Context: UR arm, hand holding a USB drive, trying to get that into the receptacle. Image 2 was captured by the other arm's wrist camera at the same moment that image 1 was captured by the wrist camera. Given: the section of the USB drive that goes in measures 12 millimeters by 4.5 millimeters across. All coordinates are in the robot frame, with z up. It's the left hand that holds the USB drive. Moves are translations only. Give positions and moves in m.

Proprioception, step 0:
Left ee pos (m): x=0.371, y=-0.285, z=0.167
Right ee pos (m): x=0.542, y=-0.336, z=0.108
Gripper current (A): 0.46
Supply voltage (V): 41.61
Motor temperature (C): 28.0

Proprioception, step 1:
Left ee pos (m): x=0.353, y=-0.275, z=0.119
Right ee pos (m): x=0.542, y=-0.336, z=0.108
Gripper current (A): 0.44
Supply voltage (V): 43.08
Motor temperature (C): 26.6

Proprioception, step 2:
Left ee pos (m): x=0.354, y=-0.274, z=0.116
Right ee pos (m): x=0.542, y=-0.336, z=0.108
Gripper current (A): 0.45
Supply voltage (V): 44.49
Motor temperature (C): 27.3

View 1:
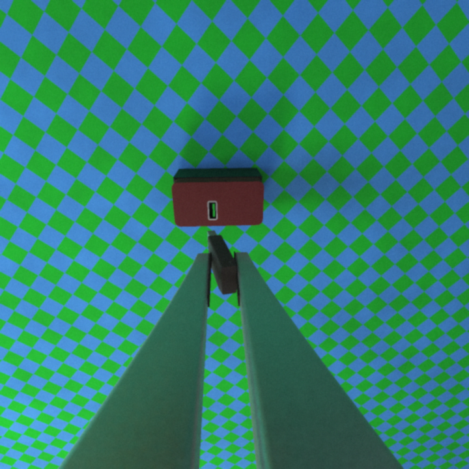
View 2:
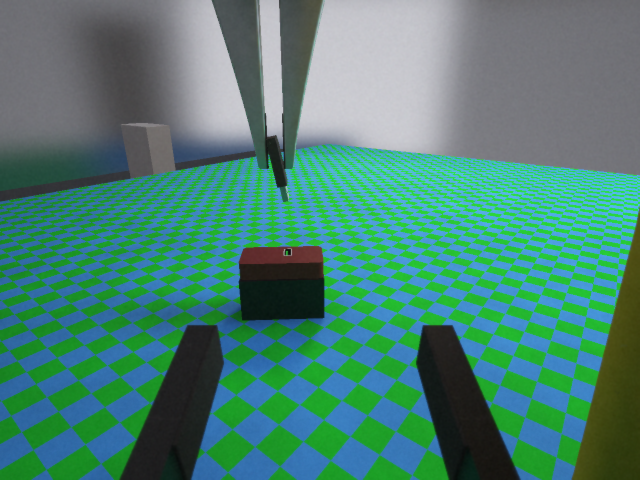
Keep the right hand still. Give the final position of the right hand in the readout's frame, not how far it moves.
x=0.542, y=-0.336, z=0.108
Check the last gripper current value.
0.45 A
